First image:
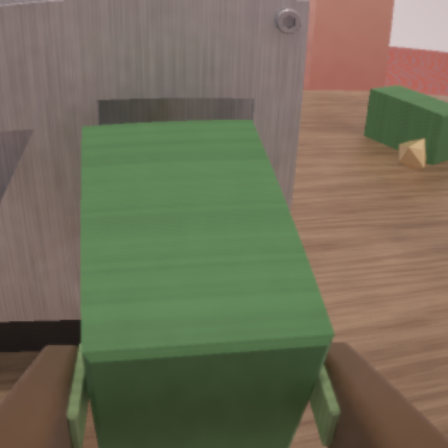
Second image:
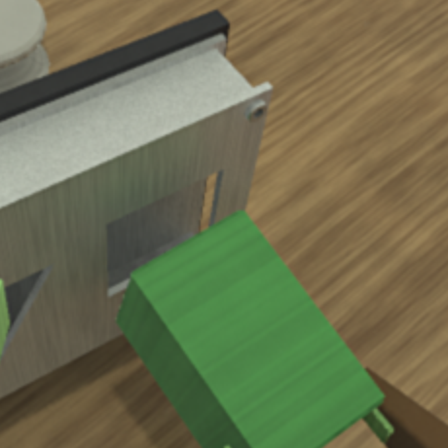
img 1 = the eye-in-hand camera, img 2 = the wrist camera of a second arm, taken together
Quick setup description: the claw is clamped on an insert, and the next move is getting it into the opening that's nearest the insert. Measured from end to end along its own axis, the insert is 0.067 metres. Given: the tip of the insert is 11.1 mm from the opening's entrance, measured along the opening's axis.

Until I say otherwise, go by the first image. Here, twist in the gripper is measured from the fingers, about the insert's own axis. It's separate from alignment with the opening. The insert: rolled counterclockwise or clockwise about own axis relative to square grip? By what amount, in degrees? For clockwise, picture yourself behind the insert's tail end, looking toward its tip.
0.7 degrees clockwise

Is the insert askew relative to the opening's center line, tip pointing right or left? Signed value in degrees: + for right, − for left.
-2.4

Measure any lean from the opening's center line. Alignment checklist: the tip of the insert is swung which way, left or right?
left

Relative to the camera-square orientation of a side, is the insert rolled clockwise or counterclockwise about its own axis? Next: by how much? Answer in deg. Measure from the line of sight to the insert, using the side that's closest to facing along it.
8.4 degrees clockwise

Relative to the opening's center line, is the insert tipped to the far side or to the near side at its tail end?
Far side

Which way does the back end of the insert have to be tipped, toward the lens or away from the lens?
Toward the lens
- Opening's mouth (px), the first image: (175, 168)
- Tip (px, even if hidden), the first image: (166, 185)
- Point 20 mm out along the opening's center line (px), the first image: (180, 200)
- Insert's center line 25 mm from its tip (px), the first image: (178, 252)
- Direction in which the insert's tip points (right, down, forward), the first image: [-0.08, -0.78, 0.62]
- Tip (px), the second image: (174, 265)
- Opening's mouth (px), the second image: (163, 235)
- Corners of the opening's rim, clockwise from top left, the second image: (106, 224), (223, 169), (210, 245), (108, 297)
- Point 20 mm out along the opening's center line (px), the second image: (198, 282)
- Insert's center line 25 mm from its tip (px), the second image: (222, 331)
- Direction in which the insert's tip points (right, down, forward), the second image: [-0.56, -0.79, 0.22]
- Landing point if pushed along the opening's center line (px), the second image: (155, 239)
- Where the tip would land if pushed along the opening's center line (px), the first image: (165, 168)
